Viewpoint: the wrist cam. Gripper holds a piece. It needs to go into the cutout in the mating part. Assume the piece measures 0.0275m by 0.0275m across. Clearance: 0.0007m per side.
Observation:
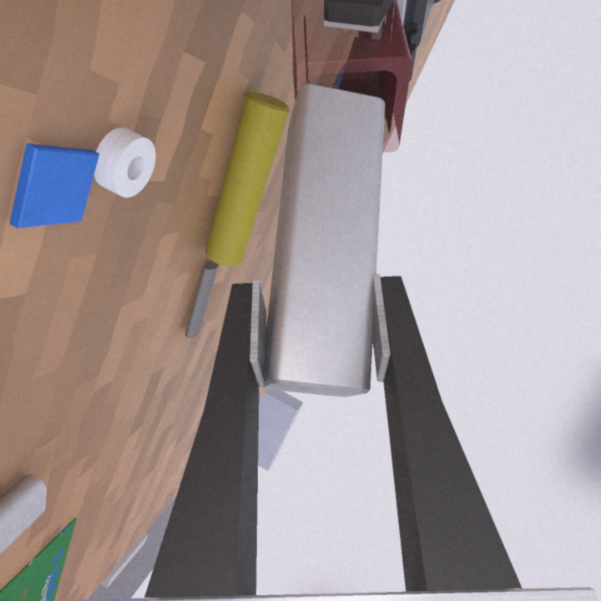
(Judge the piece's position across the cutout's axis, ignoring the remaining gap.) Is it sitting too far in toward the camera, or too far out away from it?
Too far in toward the camera

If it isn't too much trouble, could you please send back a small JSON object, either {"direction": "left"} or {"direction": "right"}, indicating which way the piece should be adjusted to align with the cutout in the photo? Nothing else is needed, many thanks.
{"direction": "right"}

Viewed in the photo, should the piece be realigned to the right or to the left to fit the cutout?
Right

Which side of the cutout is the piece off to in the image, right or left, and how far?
Left, 5 mm

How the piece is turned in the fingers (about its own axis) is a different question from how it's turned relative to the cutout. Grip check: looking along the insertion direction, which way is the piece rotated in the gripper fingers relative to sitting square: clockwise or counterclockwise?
Clockwise

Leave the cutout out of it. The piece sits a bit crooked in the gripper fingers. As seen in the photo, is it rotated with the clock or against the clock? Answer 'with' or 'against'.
with

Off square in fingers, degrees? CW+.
+13°

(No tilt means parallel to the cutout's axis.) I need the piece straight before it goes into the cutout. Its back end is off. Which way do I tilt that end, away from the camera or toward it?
Toward the camera.

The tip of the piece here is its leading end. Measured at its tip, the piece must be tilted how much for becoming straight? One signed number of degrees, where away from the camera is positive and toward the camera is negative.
+16°

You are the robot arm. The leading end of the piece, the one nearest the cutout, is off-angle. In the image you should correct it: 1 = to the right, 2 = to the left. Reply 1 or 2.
2

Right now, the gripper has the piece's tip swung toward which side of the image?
Right

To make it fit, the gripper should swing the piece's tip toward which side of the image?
Left

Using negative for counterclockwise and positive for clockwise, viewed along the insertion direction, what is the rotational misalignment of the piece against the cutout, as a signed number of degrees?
+14°

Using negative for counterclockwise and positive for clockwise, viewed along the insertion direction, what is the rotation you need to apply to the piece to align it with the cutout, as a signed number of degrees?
-14°

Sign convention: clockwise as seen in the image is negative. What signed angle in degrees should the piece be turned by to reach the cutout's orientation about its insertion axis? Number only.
14
